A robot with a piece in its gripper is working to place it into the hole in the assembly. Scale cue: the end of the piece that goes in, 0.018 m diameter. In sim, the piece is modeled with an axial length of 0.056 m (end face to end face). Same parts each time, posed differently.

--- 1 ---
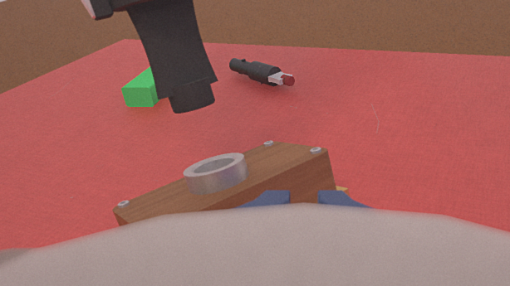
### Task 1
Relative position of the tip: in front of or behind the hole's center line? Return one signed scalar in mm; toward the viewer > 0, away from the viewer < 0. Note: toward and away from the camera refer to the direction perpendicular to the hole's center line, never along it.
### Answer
0
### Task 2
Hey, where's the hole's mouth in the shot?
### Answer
[213, 164]
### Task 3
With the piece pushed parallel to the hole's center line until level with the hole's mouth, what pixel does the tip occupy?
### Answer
[213, 164]
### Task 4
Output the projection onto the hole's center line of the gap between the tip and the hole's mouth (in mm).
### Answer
25 mm

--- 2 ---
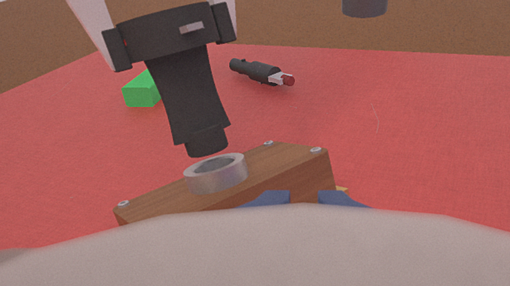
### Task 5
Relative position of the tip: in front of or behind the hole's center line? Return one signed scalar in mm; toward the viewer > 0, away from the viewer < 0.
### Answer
0
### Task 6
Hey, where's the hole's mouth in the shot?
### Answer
[213, 164]
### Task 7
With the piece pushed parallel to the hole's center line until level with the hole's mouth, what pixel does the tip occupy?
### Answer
[213, 164]
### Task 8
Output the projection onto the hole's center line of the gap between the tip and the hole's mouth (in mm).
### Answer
6 mm

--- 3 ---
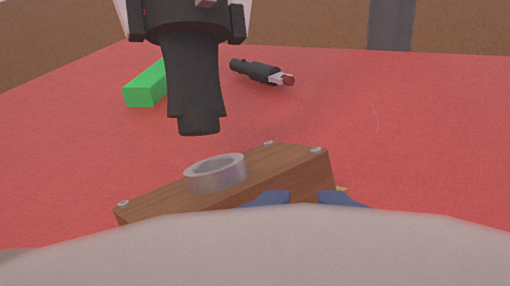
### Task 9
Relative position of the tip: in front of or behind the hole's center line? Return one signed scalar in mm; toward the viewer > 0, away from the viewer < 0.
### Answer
-5
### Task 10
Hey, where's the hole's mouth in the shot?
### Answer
[213, 164]
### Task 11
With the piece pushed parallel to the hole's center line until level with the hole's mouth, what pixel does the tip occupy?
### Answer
[209, 162]
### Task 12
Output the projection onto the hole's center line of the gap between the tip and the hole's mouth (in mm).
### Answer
13 mm

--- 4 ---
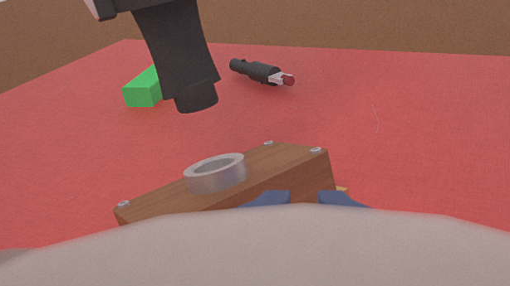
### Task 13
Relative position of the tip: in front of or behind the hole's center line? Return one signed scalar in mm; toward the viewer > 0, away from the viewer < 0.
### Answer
-4
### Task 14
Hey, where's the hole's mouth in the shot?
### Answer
[213, 164]
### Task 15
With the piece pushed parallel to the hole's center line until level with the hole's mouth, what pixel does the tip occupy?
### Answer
[216, 160]
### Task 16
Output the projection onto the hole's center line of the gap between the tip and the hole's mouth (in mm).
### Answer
25 mm

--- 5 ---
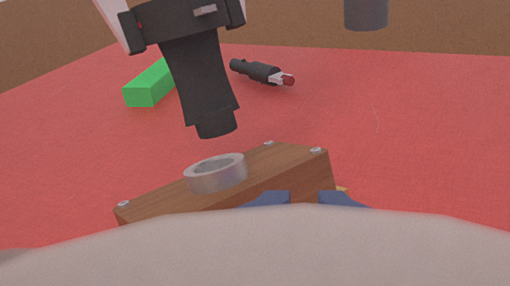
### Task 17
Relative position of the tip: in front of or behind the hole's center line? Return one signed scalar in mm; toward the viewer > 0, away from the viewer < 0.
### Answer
-8
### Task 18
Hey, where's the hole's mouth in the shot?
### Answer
[213, 164]
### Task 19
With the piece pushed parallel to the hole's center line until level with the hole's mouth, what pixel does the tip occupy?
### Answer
[226, 155]
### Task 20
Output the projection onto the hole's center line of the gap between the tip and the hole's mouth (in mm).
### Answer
11 mm

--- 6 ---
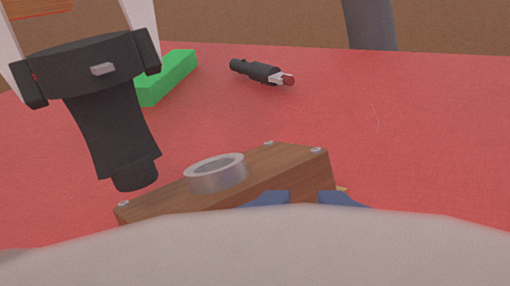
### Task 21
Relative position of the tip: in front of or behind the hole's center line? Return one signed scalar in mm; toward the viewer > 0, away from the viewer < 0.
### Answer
3
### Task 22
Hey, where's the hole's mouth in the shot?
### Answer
[213, 164]
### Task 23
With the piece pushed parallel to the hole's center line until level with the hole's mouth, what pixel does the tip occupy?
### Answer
[140, 189]
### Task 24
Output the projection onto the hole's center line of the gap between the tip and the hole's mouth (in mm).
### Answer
3 mm

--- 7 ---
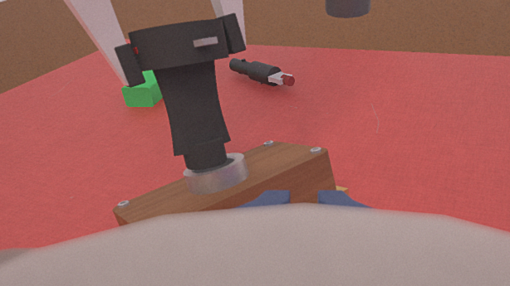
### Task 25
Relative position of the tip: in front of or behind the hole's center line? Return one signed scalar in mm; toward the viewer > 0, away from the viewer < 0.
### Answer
1
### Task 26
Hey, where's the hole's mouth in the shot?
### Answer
[213, 164]
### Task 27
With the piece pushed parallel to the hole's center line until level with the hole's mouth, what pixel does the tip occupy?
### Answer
[207, 166]
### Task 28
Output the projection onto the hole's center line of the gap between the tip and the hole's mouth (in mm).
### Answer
1 mm

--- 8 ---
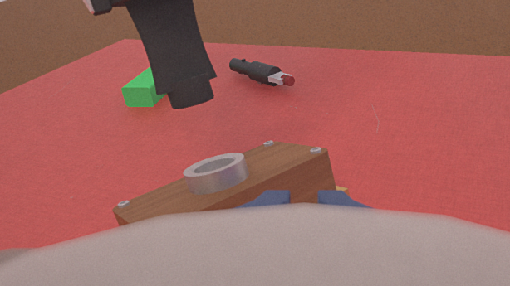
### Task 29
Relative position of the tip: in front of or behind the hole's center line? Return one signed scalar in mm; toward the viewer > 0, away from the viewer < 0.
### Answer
0
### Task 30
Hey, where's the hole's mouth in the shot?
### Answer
[213, 164]
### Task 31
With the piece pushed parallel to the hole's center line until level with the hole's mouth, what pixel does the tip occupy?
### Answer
[213, 164]
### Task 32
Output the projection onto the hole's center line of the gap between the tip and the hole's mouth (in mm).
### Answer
27 mm
